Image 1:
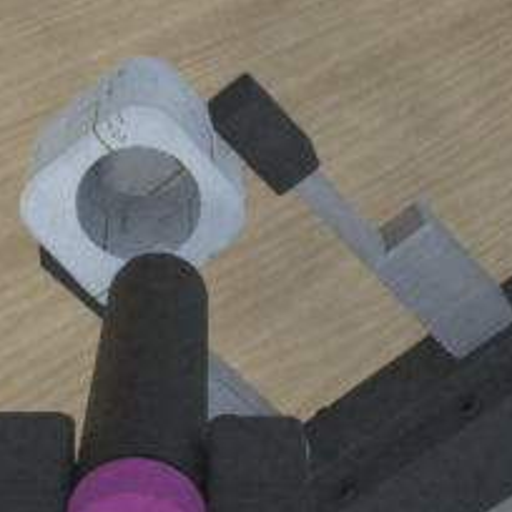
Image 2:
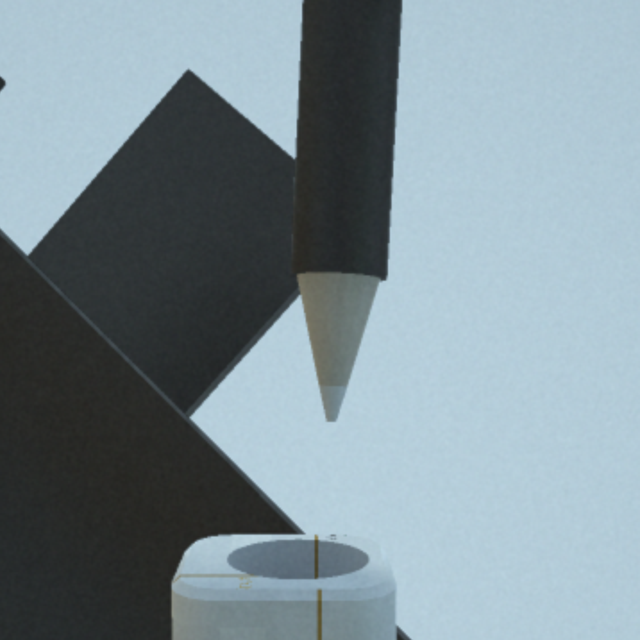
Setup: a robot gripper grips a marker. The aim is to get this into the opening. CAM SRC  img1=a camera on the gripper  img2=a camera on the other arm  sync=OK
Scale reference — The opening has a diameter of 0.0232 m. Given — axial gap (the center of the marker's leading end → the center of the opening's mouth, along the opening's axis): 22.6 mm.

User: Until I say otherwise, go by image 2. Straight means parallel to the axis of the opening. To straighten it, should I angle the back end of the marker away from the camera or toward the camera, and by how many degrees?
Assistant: Toward the camera, 5.4 degrees
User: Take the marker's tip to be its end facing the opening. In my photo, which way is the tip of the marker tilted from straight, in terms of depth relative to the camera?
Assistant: Toward the camera
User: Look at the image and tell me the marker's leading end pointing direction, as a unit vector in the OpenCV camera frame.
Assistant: [-0.05, 1.00, 0.08]
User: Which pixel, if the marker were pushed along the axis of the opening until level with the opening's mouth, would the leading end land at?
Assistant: (330, 559)
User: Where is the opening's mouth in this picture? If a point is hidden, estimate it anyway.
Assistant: (298, 558)
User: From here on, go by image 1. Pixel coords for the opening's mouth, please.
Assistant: (138, 204)
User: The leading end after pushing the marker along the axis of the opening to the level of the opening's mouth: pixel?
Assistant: (164, 191)
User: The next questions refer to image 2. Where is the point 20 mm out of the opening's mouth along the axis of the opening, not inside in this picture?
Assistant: (298, 436)
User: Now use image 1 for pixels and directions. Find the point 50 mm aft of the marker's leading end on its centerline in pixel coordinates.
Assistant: (150, 380)
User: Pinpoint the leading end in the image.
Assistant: (163, 246)
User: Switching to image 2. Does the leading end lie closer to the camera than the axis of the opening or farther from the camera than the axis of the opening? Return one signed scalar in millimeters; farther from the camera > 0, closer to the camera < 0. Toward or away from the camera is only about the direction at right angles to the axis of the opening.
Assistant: -1.0
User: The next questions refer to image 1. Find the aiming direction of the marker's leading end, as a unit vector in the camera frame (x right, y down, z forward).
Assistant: [0.02, -0.24, 0.97]
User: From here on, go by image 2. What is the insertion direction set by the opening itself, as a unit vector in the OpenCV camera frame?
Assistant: [0.00, 0.98, 0.17]
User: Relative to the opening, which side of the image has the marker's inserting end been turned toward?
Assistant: Left
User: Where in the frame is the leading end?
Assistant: (331, 421)
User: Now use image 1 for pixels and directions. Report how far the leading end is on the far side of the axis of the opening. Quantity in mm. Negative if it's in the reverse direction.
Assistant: -2.8
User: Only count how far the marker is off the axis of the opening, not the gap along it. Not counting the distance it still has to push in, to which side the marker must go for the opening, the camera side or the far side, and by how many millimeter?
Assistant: To the far side, 2.8 mm.
